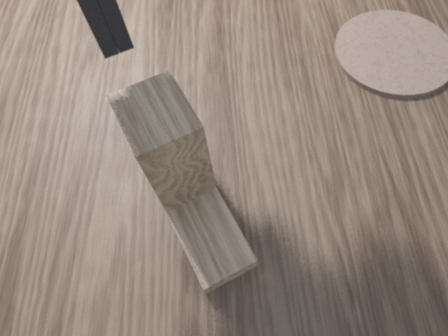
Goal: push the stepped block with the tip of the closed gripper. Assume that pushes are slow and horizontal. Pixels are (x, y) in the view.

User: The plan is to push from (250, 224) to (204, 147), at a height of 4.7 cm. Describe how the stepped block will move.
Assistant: It slides, and turns counterclockwise by about 10° (seen from above).
